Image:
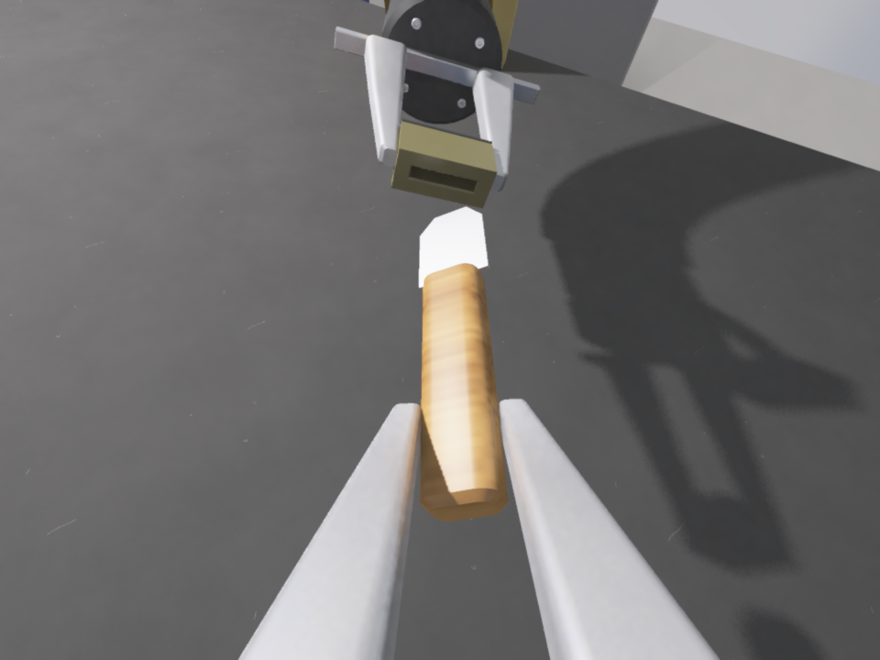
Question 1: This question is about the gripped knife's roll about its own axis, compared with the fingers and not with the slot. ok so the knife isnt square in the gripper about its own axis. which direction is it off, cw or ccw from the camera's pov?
ccw
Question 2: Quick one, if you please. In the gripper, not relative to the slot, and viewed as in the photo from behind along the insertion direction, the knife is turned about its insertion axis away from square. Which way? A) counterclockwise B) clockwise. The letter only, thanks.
A
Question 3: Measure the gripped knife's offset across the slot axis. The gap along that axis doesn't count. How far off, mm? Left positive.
-2 mm
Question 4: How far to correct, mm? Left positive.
2 mm
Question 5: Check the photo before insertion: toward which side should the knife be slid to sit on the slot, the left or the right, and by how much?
The left, 2 mm
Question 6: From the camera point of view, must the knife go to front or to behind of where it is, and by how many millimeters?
To front, 1 mm
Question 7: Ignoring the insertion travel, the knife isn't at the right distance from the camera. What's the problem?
It's too far from the camera.
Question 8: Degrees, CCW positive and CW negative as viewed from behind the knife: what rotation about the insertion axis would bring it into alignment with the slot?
-38.4°
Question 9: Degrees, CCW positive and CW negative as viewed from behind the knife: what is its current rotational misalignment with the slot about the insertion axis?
38.4°
